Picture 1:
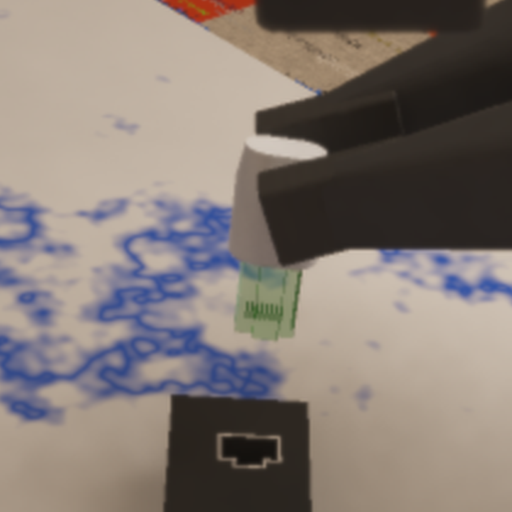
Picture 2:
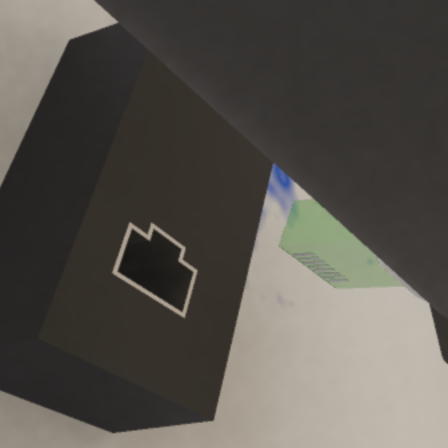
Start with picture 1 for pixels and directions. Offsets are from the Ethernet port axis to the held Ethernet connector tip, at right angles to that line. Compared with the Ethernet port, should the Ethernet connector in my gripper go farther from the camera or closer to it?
It should go closer to the camera.
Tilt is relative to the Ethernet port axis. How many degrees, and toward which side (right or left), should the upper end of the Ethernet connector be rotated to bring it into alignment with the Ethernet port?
4° to the left
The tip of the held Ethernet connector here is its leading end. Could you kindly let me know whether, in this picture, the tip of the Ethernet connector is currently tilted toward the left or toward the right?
The tip is tilted toward the left.
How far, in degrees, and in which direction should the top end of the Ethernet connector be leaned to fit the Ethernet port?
4° to the left
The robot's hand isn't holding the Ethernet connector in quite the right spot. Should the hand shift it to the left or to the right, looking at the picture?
It should shift it to the left.
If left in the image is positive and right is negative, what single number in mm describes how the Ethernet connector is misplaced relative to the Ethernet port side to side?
-1.6 mm
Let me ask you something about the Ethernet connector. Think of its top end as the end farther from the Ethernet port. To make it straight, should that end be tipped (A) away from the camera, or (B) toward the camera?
B
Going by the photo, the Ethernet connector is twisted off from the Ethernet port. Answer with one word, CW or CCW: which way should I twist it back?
CW
